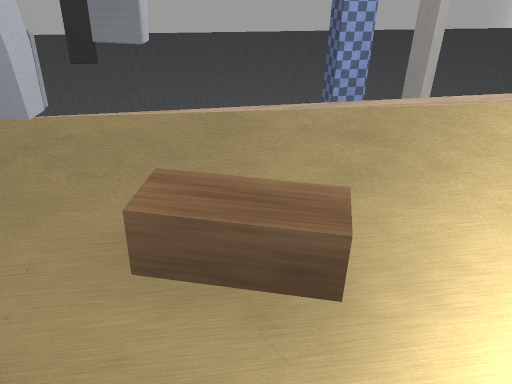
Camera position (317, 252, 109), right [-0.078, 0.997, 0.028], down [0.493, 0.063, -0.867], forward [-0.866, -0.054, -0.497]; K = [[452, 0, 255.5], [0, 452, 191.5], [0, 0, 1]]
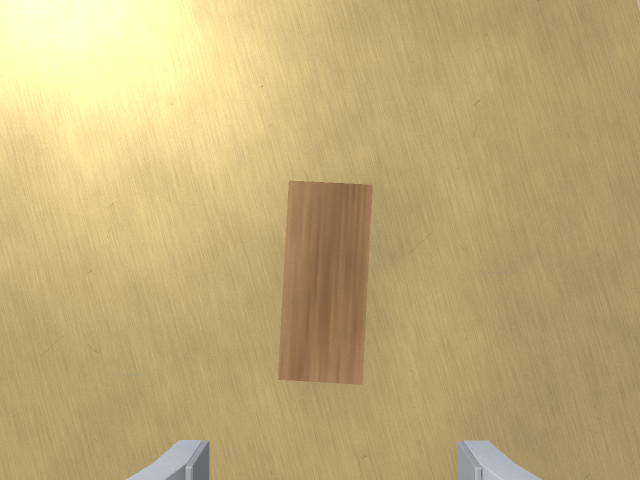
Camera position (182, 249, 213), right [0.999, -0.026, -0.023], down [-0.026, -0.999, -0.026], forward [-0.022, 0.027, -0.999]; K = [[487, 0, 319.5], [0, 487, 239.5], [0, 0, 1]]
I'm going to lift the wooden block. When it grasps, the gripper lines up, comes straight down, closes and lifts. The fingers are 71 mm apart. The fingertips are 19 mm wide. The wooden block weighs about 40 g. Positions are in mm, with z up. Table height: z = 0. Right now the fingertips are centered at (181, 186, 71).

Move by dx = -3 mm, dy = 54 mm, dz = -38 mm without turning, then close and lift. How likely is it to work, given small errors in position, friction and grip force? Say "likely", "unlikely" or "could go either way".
unlikely
